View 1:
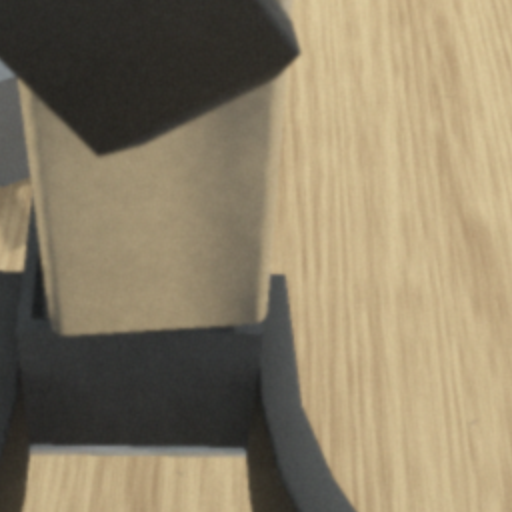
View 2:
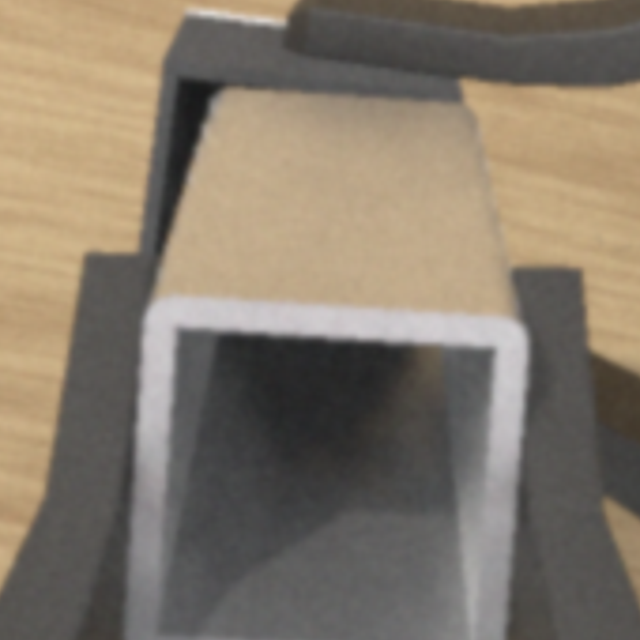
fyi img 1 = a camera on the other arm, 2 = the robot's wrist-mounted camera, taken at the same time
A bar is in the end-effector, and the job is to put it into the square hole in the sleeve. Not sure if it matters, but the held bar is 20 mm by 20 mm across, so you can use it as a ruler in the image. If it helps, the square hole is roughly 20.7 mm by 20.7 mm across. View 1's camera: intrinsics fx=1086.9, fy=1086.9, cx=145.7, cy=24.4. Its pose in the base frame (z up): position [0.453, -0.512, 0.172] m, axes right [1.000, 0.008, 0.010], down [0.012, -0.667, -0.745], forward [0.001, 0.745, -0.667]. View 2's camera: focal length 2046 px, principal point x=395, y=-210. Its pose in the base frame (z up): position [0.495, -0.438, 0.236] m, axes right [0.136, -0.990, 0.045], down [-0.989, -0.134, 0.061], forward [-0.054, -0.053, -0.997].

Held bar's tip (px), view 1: x=152, y=242

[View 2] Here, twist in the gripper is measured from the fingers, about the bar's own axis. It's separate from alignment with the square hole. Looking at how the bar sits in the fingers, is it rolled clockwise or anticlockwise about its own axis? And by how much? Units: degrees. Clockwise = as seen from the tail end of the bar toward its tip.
Clockwise, 2 degrees
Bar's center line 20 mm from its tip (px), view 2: x=333, y=318
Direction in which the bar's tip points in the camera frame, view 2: [-0.01, -0.09, 1.00]
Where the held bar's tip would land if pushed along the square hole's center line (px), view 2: x=337, y=217

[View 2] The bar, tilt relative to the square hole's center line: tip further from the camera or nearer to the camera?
Nearer

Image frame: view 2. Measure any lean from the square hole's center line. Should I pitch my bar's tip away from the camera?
Yes.
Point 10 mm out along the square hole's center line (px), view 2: x=289, y=263

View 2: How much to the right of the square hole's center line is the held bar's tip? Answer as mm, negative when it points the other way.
3.3

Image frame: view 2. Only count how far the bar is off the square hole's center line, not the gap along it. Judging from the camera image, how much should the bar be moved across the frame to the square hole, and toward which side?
3.3 mm toward the left

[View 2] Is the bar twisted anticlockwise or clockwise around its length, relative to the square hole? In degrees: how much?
Anticlockwise, 4 degrees

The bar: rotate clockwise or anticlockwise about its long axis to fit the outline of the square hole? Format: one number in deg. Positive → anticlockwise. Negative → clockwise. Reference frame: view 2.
-4
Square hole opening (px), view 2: x=294, y=226
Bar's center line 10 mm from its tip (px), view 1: x=151, y=173
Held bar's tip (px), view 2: x=337, y=226
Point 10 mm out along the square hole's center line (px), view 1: x=142, y=167
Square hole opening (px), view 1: x=141, y=234
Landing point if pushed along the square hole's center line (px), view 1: x=152, y=259
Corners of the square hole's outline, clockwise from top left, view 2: x=177, y=75, x=446, y=111, x=409, y=375, x=141, y=341

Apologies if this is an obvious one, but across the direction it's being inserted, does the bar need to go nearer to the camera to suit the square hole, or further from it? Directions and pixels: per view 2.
further

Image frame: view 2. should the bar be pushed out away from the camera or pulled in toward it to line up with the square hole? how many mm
pushed out away from the camera, 1.0 mm
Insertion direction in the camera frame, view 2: [-0.02, -0.06, 1.00]
